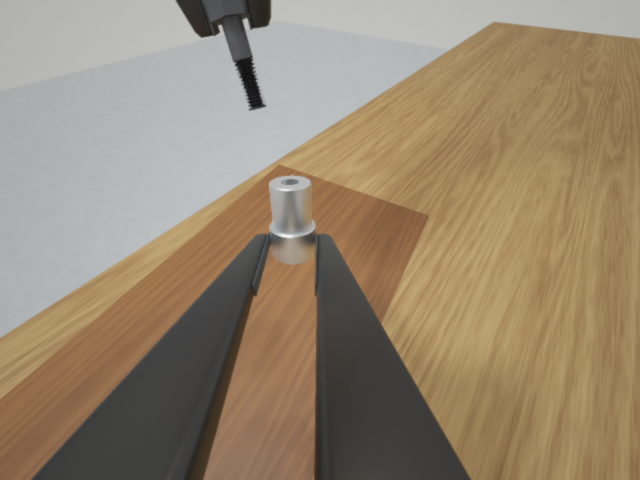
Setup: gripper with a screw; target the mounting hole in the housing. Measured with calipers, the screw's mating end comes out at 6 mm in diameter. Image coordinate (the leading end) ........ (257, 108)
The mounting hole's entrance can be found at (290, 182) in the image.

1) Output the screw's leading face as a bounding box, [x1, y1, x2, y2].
[248, 106, 266, 111]
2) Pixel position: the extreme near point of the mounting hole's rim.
(290, 185)
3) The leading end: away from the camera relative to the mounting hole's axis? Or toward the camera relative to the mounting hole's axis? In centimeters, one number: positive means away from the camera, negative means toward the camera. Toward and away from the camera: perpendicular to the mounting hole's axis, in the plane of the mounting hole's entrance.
0.44
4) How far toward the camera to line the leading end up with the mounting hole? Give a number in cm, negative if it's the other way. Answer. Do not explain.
0.44
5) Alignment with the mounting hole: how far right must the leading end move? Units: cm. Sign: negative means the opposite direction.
0.83
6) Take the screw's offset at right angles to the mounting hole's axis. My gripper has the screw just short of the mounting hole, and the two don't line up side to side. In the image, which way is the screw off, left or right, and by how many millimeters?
Left, 8.3 mm
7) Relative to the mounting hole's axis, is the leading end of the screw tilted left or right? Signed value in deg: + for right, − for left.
11.5
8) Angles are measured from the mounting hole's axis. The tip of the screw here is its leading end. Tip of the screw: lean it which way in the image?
Left
